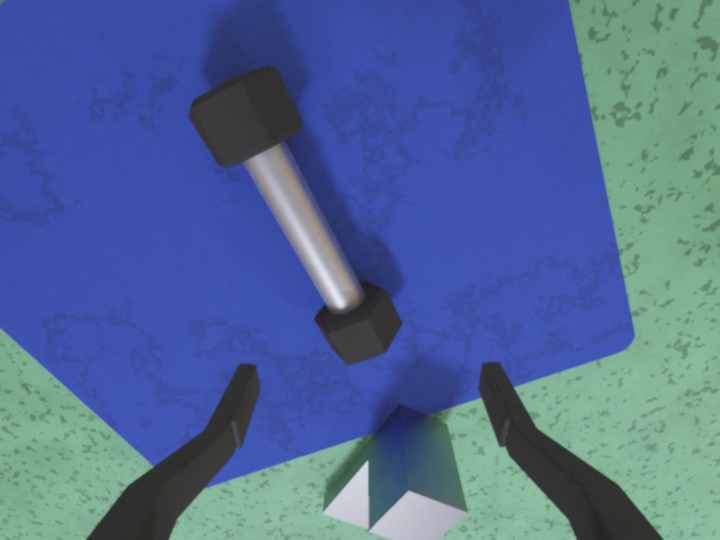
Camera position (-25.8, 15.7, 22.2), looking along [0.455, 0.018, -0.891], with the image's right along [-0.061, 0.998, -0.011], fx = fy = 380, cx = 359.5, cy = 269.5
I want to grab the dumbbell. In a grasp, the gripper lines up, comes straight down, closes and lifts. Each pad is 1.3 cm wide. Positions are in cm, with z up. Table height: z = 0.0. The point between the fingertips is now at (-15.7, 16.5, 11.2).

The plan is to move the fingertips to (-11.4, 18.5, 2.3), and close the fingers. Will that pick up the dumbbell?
No.

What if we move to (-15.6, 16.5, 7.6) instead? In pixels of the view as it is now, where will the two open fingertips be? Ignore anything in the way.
(278, 323) and (458, 321)

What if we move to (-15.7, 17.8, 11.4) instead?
(290, 381) and (514, 379)

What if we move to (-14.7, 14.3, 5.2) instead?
(245, 309) and (403, 308)

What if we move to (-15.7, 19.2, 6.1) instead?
(337, 308) and (505, 306)

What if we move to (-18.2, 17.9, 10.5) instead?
(295, 312) and (525, 310)

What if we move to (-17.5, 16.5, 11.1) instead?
(256, 336) and (489, 334)

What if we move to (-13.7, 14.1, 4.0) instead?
(249, 312) and (396, 311)

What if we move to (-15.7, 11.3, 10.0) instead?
(138, 349) and (344, 347)
